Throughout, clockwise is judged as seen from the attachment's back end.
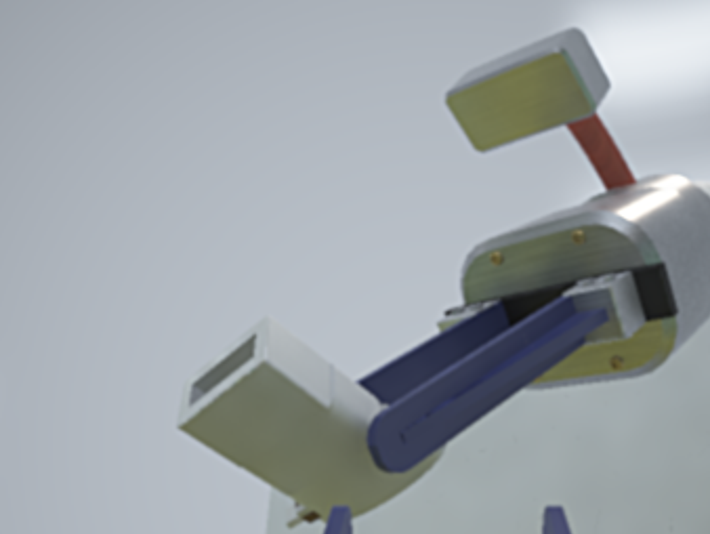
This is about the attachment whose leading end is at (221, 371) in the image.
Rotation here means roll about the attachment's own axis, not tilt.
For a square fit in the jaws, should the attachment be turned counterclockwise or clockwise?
Counterclockwise

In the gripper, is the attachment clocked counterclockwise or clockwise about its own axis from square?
Clockwise
